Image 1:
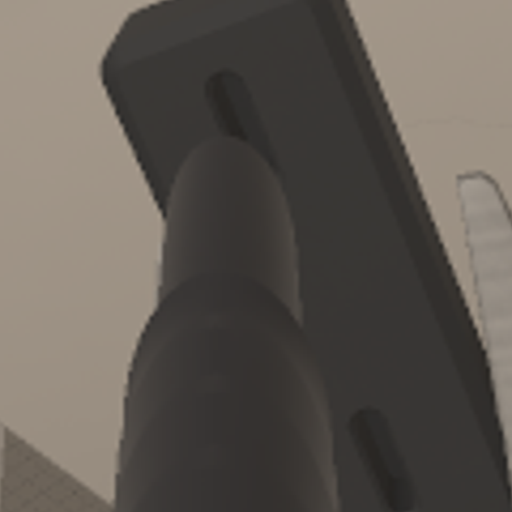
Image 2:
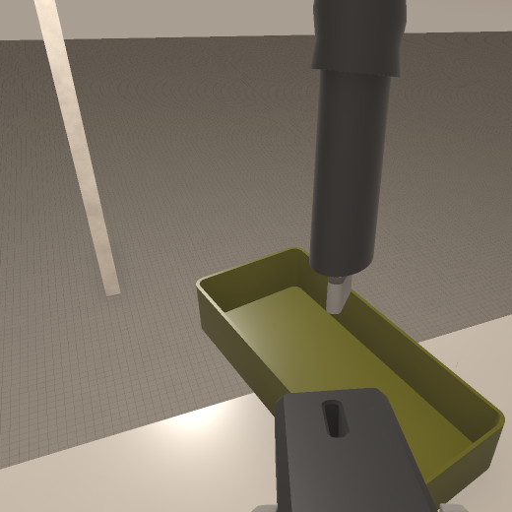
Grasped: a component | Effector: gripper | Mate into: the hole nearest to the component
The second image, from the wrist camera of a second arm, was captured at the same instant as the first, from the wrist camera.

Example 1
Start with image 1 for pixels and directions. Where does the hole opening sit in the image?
(244, 135)
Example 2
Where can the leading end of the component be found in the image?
(231, 218)
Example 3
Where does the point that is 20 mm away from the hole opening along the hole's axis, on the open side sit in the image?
(228, 202)
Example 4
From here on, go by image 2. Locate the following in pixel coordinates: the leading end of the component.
(338, 301)
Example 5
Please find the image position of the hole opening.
(334, 417)
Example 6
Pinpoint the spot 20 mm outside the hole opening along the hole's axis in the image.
(336, 319)
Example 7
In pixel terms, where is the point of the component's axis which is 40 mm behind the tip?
(357, 62)
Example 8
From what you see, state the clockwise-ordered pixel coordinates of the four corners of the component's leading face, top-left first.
(338, 289), (351, 290), (339, 314), (325, 312)
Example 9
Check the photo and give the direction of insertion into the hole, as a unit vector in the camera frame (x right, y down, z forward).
[-0.03, 0.96, 0.27]
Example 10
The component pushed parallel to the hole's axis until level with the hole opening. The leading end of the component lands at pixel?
(337, 418)
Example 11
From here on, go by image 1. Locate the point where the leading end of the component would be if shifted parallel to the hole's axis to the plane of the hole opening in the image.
(250, 137)
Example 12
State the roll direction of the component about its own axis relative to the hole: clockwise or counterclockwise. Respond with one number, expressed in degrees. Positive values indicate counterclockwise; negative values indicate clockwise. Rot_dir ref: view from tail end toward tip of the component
-19
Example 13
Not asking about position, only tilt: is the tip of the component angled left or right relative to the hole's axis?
left
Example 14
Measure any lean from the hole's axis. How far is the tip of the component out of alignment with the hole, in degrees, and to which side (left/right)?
5 degrees, left
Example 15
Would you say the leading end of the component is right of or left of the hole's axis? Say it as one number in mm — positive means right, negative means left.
1
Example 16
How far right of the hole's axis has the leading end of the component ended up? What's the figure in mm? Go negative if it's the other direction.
1
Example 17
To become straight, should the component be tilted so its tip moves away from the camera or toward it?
It should be tilted so its tip moves away from the camera.
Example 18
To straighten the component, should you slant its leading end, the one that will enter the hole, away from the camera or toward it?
away
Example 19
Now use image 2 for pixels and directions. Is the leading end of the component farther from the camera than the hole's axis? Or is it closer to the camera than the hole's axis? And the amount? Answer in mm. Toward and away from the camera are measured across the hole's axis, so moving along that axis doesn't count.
0 mm
